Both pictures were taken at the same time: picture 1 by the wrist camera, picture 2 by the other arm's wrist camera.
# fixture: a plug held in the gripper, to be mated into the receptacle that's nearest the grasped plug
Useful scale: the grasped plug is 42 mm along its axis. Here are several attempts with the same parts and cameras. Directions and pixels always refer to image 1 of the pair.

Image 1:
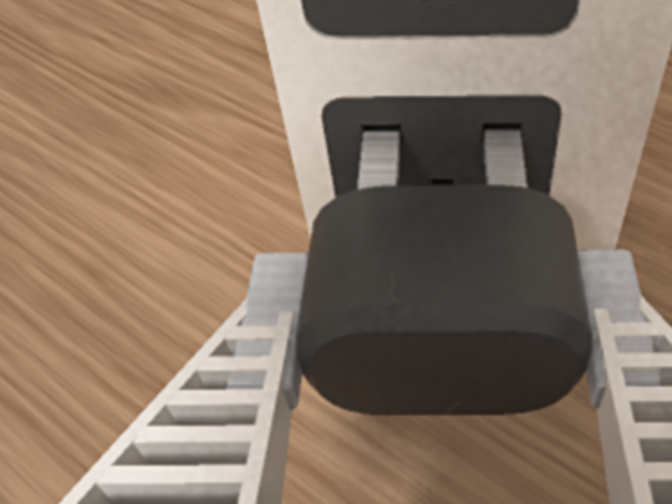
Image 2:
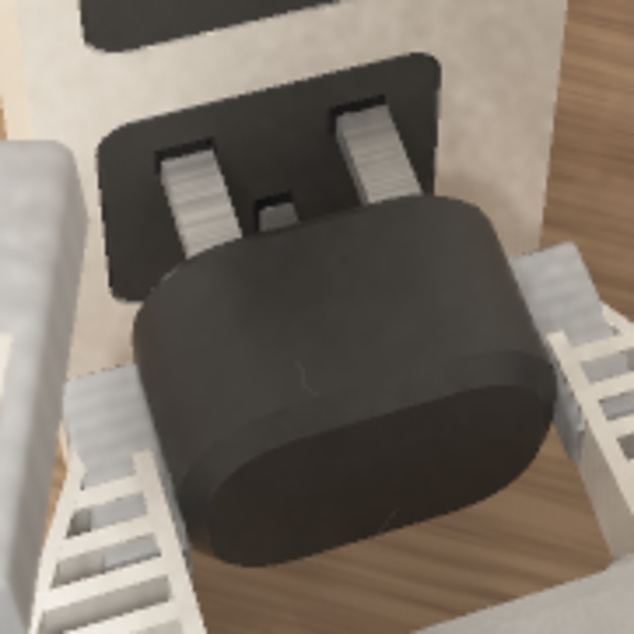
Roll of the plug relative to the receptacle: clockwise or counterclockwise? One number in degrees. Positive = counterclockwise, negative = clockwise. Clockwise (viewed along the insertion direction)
0
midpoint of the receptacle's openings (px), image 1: [442, 169]

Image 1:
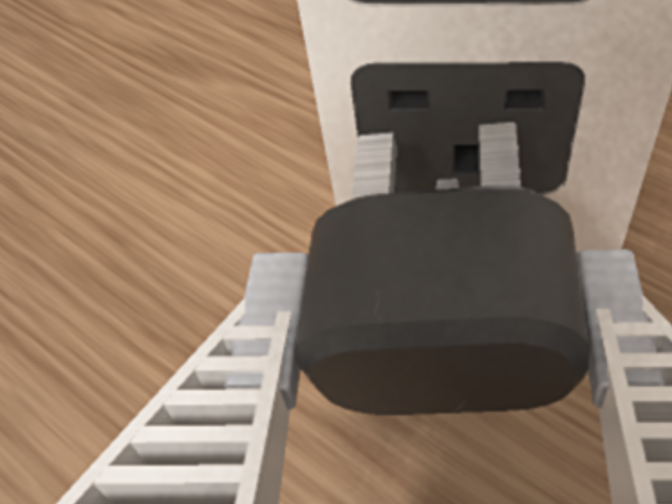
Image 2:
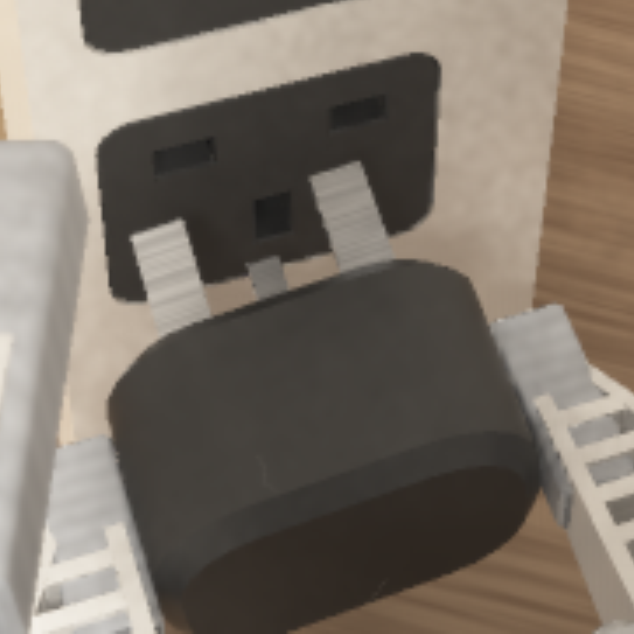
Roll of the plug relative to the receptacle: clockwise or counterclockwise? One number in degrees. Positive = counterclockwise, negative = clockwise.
8
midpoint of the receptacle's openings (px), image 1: [466, 135]

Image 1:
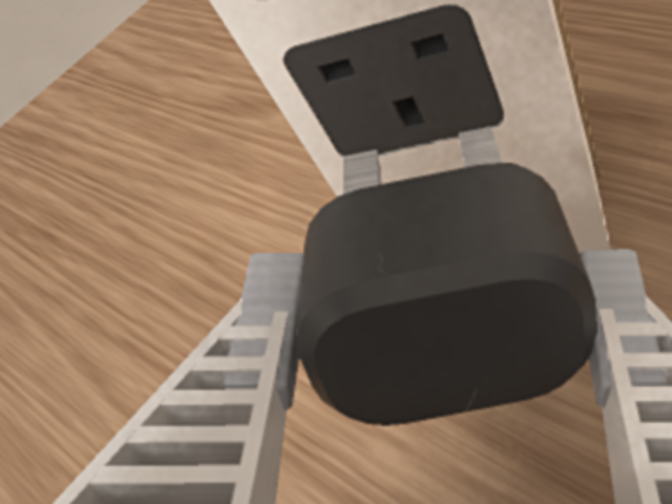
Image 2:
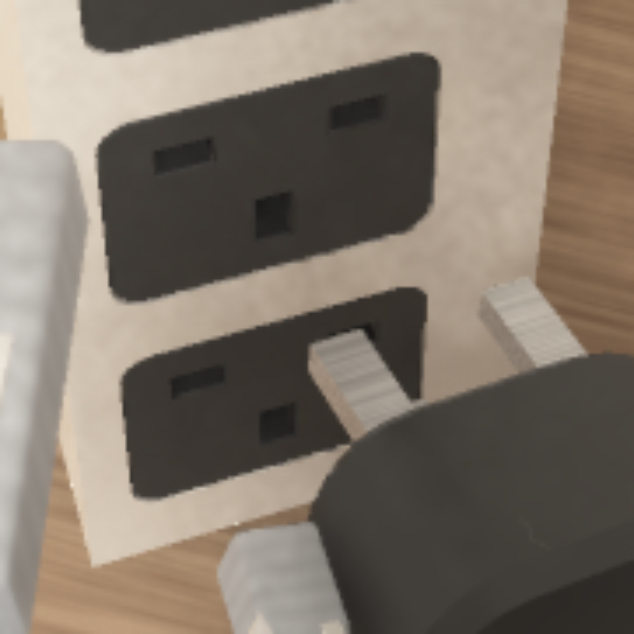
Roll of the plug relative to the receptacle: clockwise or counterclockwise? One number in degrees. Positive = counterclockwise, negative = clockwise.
-9
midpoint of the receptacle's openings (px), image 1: [398, 90]
